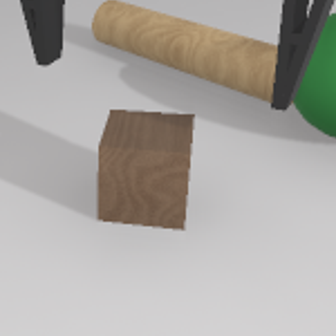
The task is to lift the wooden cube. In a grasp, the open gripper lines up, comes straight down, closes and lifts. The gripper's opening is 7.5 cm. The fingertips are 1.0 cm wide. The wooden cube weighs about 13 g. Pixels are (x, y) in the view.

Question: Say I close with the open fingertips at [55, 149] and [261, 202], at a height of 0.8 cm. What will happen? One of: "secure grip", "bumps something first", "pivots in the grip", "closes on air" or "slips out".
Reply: secure grip
